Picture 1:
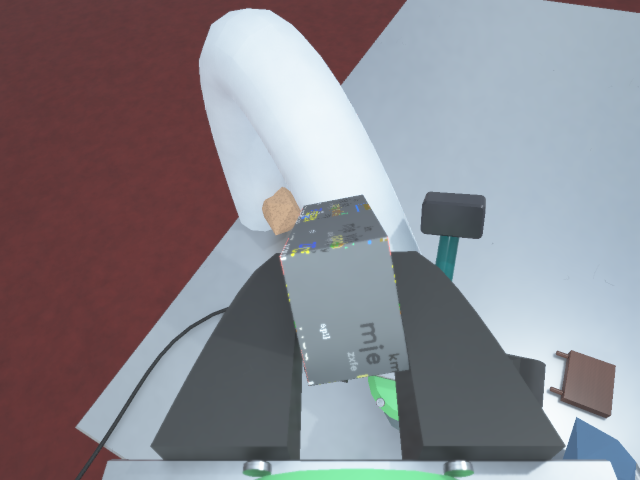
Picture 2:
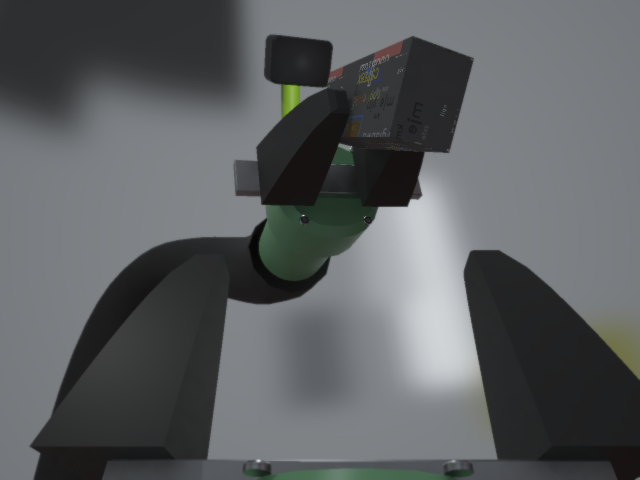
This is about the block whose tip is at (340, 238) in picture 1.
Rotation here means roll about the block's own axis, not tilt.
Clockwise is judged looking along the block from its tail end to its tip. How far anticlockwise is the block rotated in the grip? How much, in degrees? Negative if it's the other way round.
10
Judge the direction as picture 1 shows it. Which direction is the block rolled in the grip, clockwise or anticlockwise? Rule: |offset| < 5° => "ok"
Anticlockwise
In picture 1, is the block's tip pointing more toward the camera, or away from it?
Away
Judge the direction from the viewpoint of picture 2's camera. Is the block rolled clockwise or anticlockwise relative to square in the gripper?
Clockwise
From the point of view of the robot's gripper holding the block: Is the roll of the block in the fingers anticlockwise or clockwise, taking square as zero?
Anticlockwise
